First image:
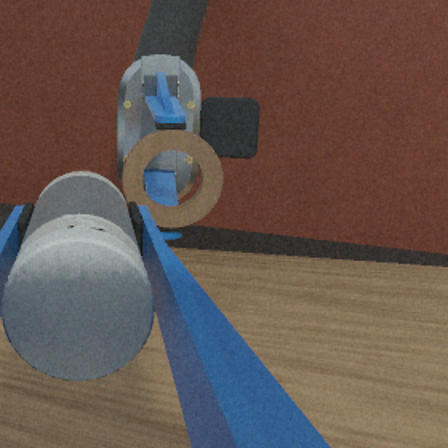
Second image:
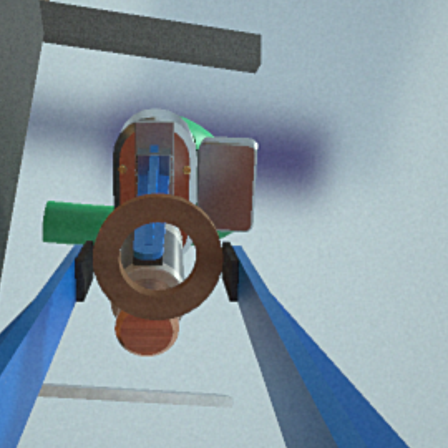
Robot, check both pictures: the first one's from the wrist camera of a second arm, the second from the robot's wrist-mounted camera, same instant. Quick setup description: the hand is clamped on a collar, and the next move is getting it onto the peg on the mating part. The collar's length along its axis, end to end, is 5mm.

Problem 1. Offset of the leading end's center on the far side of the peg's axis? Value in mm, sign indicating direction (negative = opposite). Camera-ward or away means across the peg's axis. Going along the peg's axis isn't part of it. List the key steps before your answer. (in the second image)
The second image: leading end at (158, 254), peg at (146, 332)
The first image: leading end at (172, 180), peg at (81, 199)
Let g be the gap along the axis, d the offset away from the second image's camera, and s the offset to the right in the second image
s ≈ 2.3 mm
In the second image it looks -21.5 mm out along the axis: 0.52 g + 0.85 d - 0.01 s = -21.5
In the first image it looks 32.2 mm across the axis (right is positive): -1.0 d - 0.08 s = 32.2
Solving: g = 11.6 mm, d = -32.4 mm
=> -32.4
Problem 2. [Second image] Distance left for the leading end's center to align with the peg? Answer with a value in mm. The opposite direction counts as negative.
2.3
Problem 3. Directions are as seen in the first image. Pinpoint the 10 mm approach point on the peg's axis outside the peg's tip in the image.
(82, 191)
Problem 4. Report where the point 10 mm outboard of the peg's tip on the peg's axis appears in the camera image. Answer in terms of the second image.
(145, 349)
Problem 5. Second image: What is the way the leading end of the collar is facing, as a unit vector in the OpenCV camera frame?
[-0.04, -0.21, 0.98]
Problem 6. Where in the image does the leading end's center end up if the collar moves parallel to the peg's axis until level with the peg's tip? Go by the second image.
(158, 239)
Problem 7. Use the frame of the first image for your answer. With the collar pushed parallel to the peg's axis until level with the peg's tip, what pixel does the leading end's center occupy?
(178, 188)
